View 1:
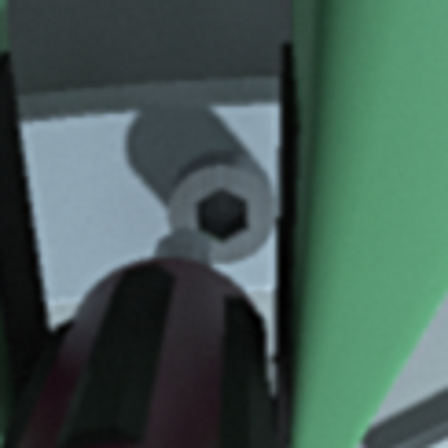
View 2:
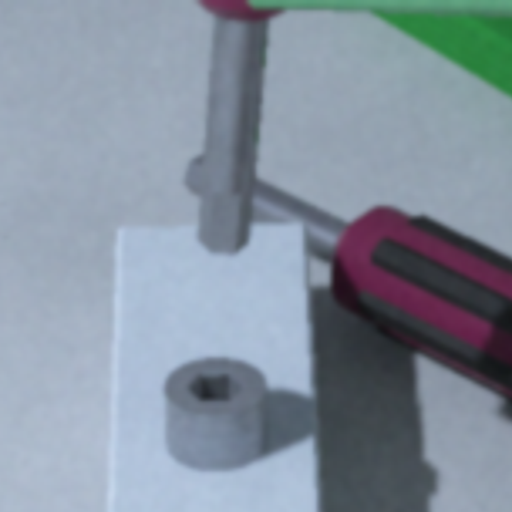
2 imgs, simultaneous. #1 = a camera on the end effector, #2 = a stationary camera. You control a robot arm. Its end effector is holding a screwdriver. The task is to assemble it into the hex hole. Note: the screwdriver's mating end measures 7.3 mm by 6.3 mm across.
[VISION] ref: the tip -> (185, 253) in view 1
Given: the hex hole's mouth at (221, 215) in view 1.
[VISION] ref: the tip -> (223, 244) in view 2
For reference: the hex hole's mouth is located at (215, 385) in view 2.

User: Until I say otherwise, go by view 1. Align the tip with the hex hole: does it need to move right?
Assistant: Yes

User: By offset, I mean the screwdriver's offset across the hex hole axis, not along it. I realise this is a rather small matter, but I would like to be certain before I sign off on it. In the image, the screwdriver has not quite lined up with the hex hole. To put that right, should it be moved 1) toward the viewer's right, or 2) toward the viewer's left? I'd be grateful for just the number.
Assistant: 1

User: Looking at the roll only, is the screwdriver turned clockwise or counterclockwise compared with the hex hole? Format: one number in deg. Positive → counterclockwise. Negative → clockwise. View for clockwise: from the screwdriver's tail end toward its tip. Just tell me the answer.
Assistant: -2.6

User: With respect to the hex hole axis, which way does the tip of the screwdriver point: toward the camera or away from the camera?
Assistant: Away

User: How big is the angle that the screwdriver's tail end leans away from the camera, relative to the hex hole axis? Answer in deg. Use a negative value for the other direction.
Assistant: -4.9

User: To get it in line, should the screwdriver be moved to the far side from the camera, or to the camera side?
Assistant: To the far side from the camera, 0.8 mm.

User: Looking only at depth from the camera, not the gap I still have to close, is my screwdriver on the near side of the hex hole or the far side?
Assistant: It's on the near side.
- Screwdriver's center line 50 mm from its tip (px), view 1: (160, 388)
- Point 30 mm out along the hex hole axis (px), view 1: (217, 287)
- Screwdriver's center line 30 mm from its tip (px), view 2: (239, 47)
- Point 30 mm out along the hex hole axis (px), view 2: (211, 200)
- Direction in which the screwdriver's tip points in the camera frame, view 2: [-0.04, 0.74, 0.67]
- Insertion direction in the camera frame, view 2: [0.05, 0.74, 0.67]
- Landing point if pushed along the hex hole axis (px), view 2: (225, 369)
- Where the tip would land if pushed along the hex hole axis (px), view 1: (191, 207)

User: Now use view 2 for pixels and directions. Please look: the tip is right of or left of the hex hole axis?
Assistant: Right
